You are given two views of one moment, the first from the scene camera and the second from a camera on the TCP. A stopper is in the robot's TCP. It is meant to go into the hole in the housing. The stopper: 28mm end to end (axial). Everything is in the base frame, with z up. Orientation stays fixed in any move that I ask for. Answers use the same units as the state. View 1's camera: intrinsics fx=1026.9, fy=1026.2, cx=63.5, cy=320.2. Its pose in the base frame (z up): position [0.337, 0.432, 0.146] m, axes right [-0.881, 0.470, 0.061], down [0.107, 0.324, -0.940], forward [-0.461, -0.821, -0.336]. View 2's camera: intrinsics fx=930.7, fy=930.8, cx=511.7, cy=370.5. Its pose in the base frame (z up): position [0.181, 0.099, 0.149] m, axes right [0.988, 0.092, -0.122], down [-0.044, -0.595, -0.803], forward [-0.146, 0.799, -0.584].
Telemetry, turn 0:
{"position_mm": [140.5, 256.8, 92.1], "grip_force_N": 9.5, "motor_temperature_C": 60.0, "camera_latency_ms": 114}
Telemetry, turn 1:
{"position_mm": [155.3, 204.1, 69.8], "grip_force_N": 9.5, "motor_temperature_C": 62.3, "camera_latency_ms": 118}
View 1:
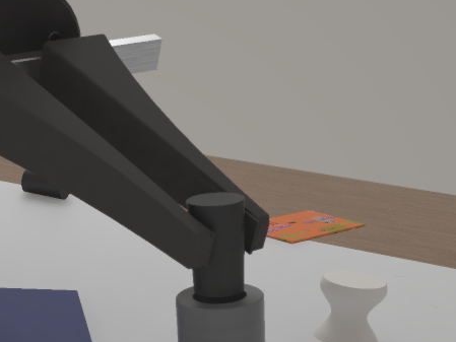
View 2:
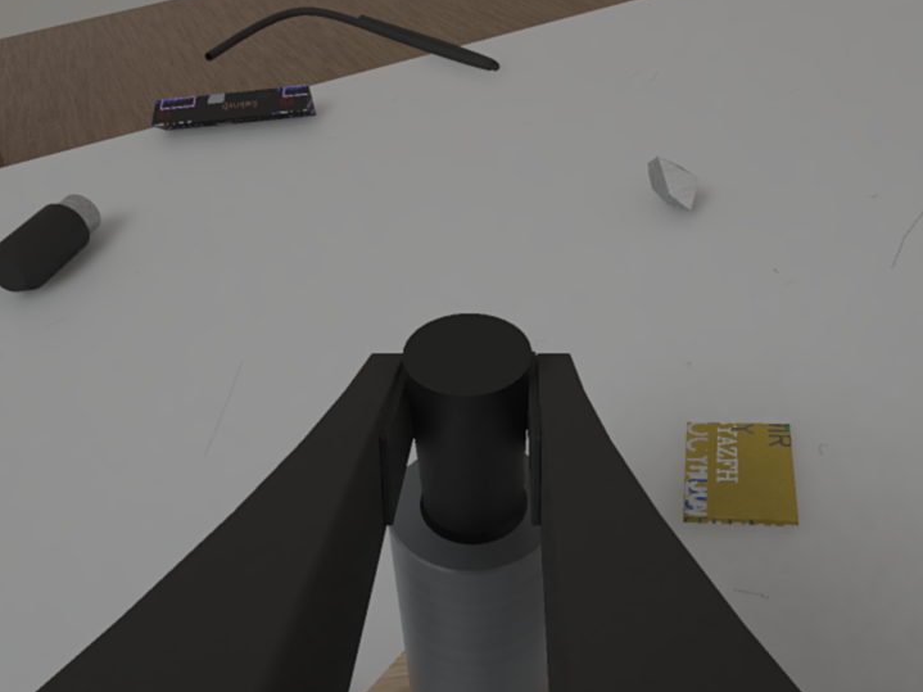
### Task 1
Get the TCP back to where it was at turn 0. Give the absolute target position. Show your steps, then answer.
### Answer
Now at [155.3, 204.1, 69.8]
Move by [-14.8, 52.7, 22.3]
x: 155.3 - 14.8 = 140.5
y: 204.1 + 52.7 = 256.8
z: 69.8 + 22.3 = 92.1
Final answer: [140.5, 256.8, 92.1]

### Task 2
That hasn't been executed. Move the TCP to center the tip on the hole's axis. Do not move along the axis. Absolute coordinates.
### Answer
[155.3, 204.2, 69.8]
